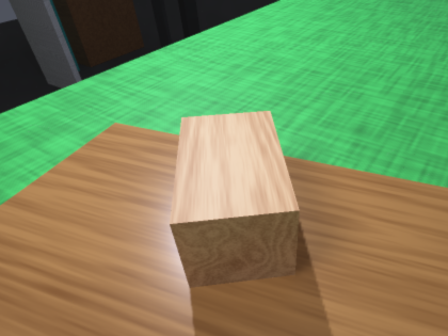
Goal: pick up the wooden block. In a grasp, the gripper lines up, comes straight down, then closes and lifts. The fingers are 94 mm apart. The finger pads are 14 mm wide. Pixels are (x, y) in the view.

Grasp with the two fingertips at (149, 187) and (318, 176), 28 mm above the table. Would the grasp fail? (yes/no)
no
